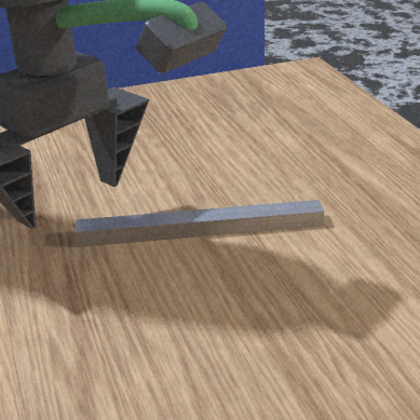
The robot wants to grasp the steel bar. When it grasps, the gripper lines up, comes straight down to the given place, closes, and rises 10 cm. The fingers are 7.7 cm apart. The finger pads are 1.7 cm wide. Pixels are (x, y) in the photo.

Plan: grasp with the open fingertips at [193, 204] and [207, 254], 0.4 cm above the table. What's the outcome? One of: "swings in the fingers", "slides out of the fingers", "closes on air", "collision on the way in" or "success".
success
